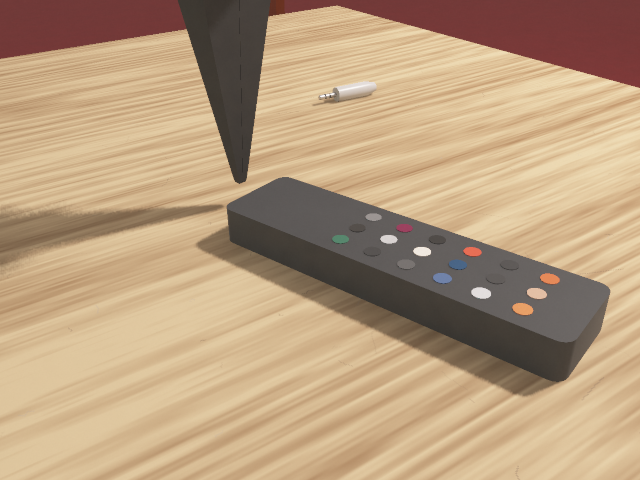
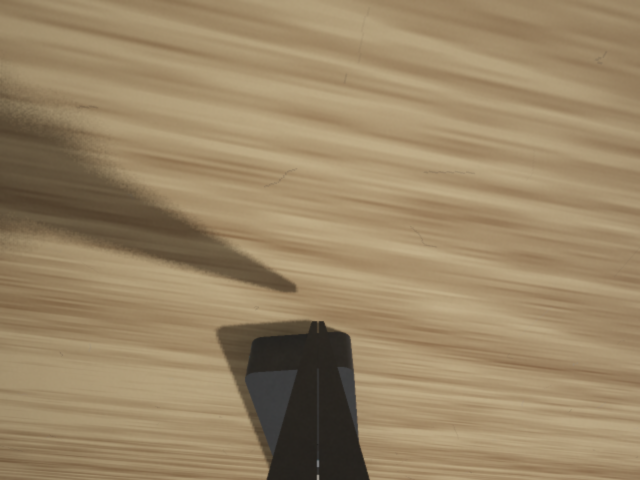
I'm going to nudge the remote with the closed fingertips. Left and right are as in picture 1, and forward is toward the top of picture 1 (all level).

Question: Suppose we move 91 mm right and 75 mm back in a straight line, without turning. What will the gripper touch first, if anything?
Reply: The remote
